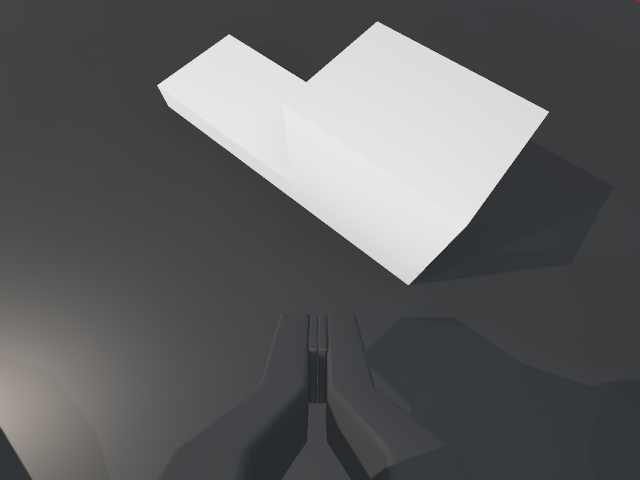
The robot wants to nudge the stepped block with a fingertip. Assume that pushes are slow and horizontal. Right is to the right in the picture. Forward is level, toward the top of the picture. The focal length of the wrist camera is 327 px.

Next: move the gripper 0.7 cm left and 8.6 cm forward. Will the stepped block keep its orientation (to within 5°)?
No

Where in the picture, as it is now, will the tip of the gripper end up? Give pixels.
[300, 125]

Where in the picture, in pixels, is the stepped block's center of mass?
[354, 149]

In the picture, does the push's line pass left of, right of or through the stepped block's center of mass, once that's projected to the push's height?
Left of it
